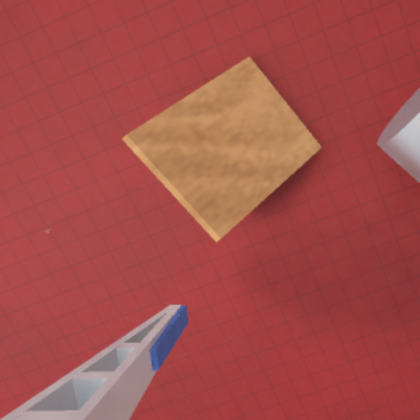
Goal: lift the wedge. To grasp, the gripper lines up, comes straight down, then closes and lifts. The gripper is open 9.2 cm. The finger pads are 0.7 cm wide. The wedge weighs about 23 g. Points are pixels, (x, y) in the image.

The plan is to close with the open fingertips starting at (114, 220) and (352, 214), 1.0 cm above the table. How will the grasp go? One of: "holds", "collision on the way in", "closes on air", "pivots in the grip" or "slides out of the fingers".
slides out of the fingers
